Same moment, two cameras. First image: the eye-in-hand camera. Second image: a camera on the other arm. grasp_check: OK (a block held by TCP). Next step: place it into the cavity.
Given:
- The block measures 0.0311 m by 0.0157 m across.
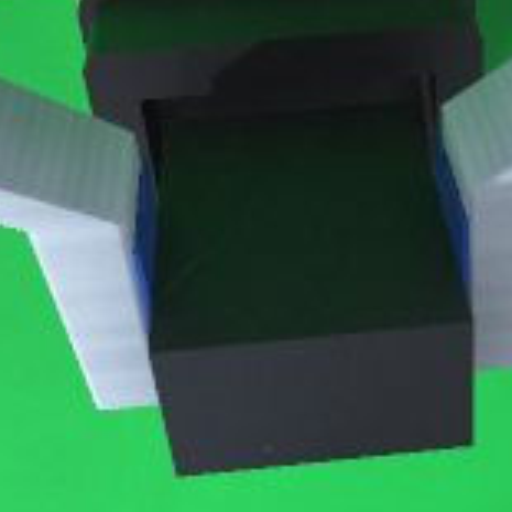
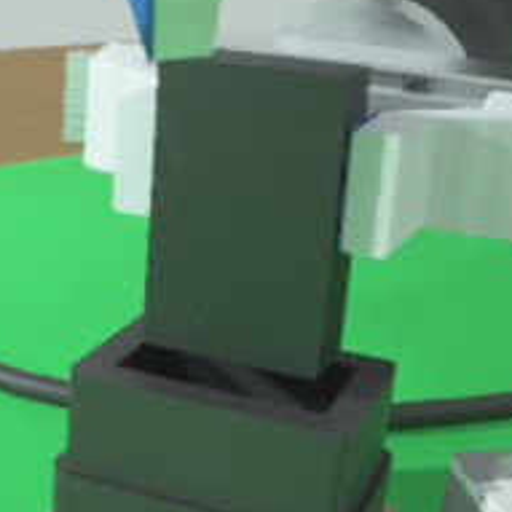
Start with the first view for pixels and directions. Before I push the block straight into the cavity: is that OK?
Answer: Yes. It's lined up and straight, so slide it straight in.
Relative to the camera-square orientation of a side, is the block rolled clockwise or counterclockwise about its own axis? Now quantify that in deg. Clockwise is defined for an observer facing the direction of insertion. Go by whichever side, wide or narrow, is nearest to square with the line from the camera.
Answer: 0°
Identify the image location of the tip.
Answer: (295, 169)
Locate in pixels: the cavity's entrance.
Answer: (297, 167)
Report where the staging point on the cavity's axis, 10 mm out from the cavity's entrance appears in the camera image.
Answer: (301, 205)
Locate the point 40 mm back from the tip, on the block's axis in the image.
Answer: (314, 350)
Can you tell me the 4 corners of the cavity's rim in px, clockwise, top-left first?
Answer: (139, 100), (435, 74), (438, 228), (170, 253)
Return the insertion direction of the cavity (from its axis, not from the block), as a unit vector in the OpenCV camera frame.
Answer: [-0.12, -0.68, 0.72]
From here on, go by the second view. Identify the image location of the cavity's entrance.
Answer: (239, 366)
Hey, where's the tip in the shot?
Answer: (242, 345)
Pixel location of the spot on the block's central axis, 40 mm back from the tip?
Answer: (262, 114)
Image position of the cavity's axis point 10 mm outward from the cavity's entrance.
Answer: (244, 312)
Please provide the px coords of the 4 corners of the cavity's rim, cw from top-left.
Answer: (113, 365), (164, 325), (359, 366), (325, 415)
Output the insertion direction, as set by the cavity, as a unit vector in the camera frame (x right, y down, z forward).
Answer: [-0.04, 0.96, 0.26]
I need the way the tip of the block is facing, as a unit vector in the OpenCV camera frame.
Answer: [-0.03, 0.96, 0.26]
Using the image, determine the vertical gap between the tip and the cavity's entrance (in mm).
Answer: 3.4 mm
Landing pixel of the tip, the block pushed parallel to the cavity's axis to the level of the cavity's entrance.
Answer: (240, 363)
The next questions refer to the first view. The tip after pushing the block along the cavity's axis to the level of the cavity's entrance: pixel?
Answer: (294, 156)
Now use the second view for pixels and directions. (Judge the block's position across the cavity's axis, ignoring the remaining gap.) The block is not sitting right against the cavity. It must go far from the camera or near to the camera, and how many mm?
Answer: Near to the camera, by 1.6 mm.
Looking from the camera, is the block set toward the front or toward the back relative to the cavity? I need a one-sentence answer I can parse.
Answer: It is set toward the back.
